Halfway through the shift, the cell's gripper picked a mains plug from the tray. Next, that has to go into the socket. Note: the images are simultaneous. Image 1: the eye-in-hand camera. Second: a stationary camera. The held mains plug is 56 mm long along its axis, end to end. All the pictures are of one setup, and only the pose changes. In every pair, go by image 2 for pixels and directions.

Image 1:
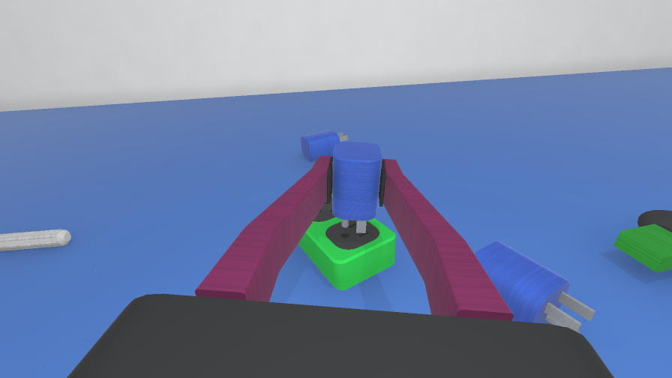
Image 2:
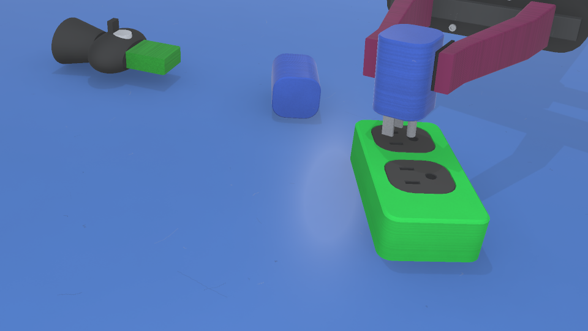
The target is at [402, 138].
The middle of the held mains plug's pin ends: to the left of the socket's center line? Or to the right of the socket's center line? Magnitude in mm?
left, 1.5 mm
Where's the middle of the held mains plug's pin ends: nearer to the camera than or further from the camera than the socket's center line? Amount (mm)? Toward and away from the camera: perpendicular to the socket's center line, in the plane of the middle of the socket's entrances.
nearer, 1.4 mm
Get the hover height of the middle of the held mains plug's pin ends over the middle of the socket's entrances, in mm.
3.3 mm

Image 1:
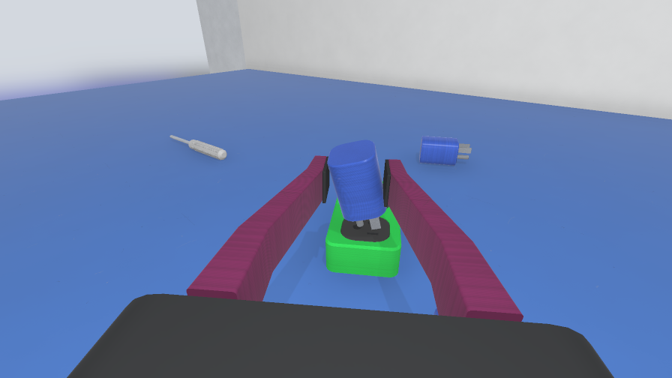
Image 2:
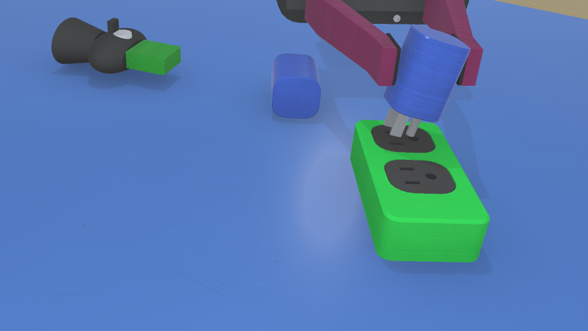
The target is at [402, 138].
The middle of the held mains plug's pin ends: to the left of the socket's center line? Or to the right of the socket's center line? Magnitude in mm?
left, 2.0 mm
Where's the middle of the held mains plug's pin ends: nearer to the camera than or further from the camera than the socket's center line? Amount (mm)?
nearer, 0.8 mm
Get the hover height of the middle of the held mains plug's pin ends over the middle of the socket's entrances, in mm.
3.1 mm

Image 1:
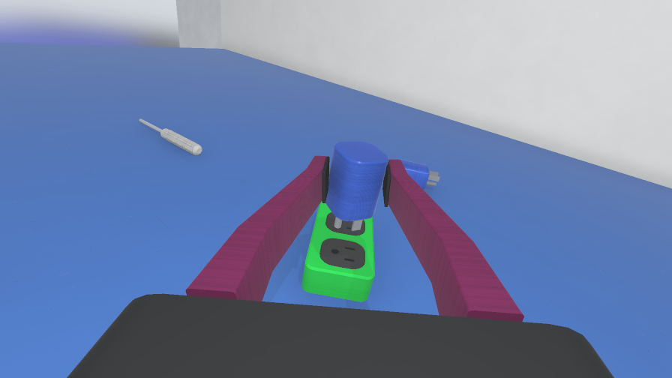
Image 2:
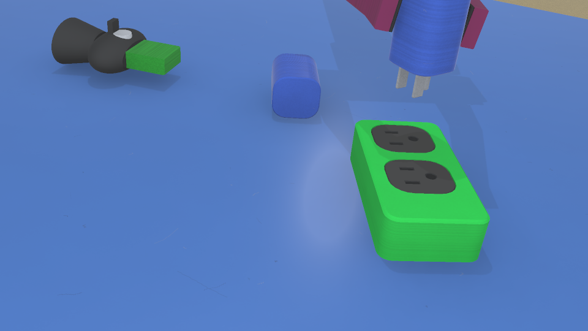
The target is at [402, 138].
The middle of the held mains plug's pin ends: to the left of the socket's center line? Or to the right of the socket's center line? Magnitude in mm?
right, 1.8 mm
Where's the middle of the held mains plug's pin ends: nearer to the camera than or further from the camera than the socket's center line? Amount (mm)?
further, 4.4 mm
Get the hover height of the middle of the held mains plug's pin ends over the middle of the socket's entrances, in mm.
27.2 mm

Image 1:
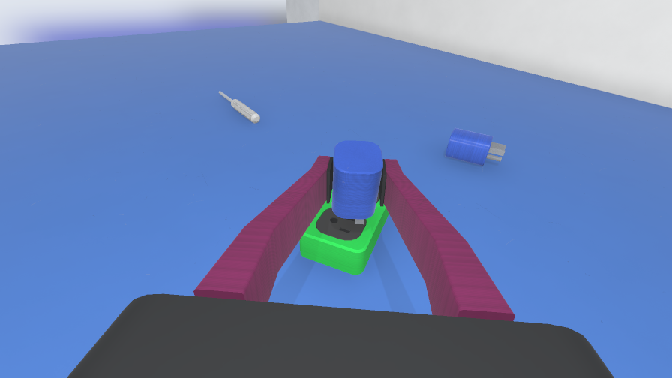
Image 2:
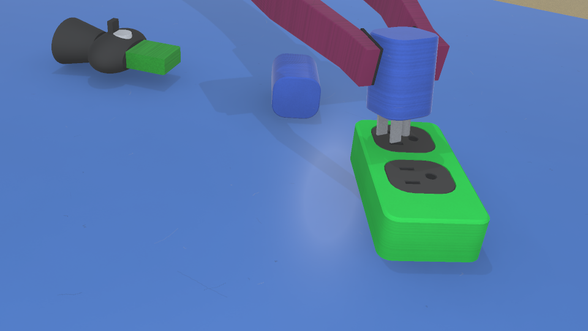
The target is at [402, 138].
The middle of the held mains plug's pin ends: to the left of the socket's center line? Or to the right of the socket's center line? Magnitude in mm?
left, 3.7 mm
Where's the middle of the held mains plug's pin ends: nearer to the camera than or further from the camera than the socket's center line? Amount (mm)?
nearer, 6.8 mm
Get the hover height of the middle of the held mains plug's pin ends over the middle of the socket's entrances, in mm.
3.5 mm

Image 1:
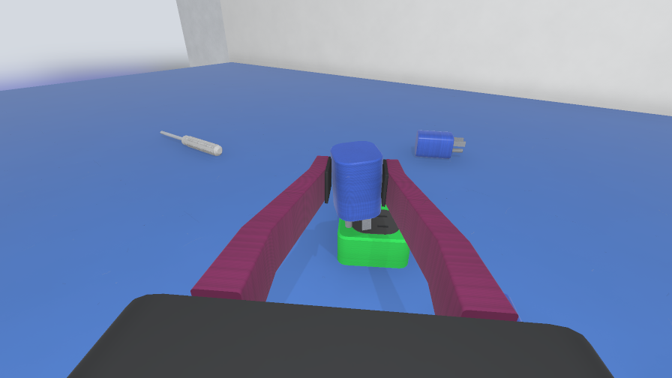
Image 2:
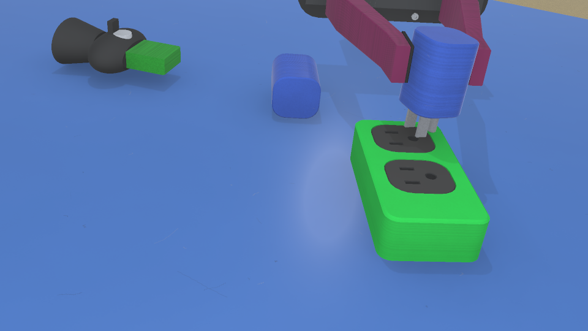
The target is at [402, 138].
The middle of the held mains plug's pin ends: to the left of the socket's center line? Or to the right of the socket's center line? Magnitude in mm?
right, 9.9 mm
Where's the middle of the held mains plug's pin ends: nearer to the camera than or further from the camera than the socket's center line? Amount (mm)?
further, 11.2 mm
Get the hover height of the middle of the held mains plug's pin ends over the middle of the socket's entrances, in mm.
0.6 mm
